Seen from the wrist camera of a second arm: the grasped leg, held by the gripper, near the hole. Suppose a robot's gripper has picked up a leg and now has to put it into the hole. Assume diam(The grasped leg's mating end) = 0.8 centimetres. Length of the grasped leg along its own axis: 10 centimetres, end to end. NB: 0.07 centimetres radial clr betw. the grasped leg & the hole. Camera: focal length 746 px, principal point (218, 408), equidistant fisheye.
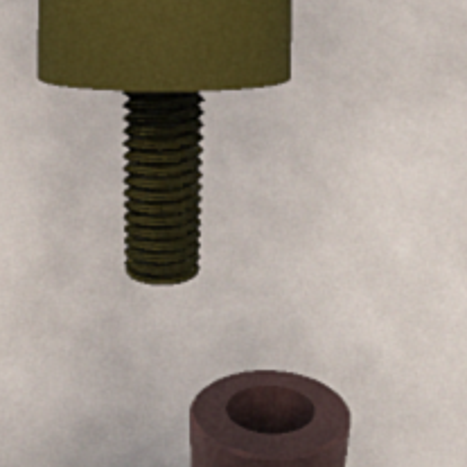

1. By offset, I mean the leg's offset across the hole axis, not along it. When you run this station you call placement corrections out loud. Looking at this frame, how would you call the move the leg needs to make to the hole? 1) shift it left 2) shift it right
2

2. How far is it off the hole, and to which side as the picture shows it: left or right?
11.4 mm to the left

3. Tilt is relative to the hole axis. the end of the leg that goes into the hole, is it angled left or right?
left

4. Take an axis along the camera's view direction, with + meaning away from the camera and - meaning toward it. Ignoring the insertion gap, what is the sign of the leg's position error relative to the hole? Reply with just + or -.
+
